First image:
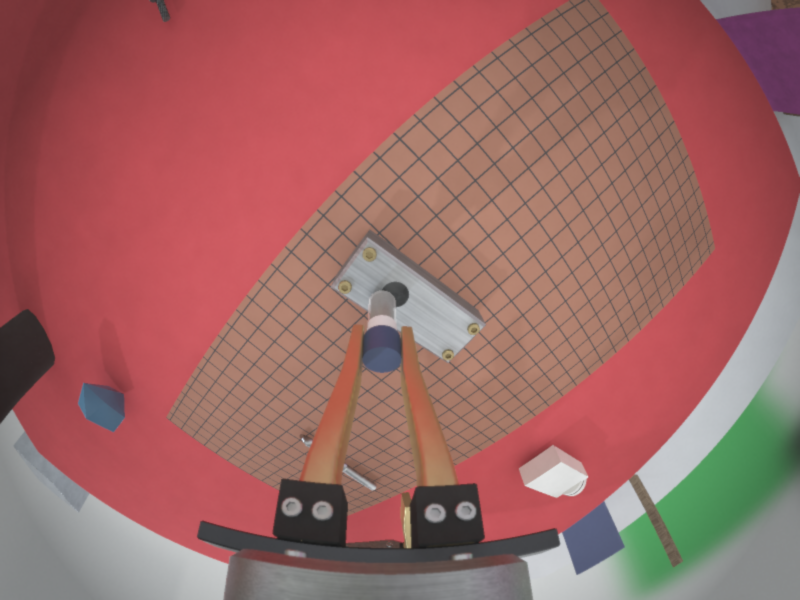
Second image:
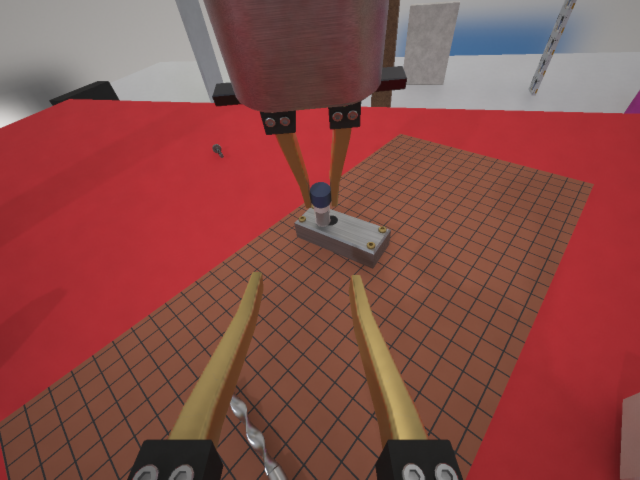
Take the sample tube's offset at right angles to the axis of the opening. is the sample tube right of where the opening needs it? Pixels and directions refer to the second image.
no
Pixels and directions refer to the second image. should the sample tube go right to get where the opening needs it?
yes
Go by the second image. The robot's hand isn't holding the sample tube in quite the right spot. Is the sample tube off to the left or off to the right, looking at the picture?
It's off to the left.
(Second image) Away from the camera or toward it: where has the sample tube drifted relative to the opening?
Toward it
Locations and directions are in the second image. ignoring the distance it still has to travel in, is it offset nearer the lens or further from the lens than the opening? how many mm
nearer the lens, 2.3 mm
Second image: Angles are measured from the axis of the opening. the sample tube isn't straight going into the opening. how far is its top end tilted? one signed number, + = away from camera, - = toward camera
-12°
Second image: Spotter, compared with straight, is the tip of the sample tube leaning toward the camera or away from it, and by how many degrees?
Away from the camera, 12°
